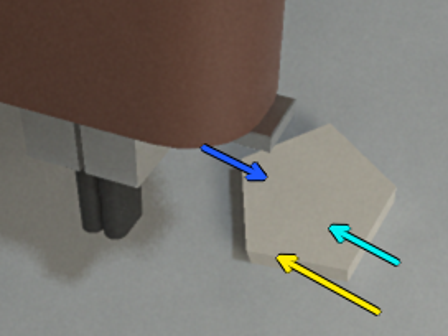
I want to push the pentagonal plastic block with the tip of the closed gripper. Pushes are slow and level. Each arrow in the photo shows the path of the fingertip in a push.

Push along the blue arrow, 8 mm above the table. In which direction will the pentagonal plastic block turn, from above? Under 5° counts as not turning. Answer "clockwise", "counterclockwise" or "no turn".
no turn
